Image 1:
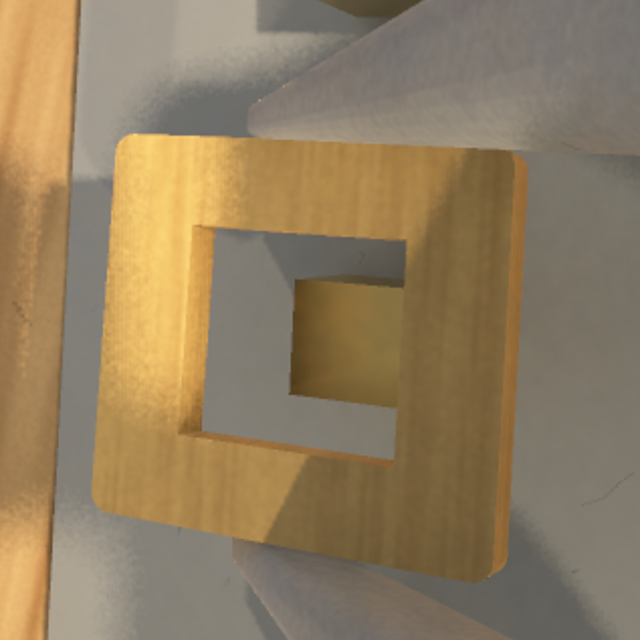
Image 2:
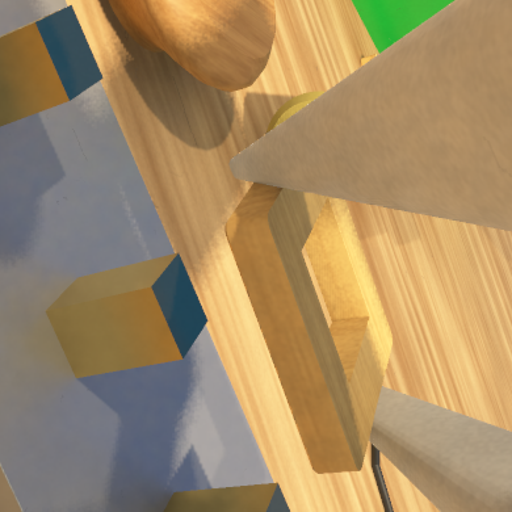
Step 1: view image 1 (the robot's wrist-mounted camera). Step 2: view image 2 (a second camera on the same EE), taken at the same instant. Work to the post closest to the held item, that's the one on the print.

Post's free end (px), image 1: (350, 343)
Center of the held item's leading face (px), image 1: (308, 340)
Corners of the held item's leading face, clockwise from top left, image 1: (141, 139), (530, 152), (506, 577), (115, 503)
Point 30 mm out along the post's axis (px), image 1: (242, 368)
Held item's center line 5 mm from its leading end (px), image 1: (288, 340)
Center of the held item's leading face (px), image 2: (298, 293)
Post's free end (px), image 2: (180, 304)
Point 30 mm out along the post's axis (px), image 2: (403, 256)
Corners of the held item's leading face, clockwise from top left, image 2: (283, 136), (357, 344), (315, 479), (221, 226)
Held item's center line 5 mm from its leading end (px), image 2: (337, 286)
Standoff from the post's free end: 16.5 mm
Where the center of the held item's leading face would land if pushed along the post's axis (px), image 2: (182, 316)
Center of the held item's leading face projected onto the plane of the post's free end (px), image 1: (362, 328)
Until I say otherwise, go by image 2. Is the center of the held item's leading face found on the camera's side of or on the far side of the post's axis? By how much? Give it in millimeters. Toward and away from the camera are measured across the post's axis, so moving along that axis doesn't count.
Camera's side, 0.4 mm
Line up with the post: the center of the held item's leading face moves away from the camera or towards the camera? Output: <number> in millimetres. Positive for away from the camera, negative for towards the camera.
0.4
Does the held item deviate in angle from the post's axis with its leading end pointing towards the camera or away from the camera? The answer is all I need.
Towards
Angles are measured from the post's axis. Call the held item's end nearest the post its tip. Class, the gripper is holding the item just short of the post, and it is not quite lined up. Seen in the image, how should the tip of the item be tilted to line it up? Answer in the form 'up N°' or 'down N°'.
down 2°
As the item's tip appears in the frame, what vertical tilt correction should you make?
Tip tilted down
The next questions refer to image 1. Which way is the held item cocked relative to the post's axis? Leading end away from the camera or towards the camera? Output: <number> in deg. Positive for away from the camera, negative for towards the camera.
-1
